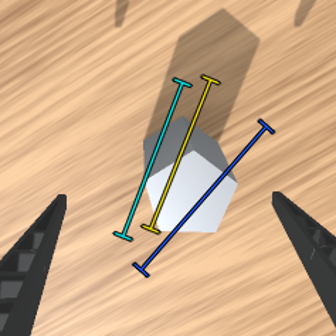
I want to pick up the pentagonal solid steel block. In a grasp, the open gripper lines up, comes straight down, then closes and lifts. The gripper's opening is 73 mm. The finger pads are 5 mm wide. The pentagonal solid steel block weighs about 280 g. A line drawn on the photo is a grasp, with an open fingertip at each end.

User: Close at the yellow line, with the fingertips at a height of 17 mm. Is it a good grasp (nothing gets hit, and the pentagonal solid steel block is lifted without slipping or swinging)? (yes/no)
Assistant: yes
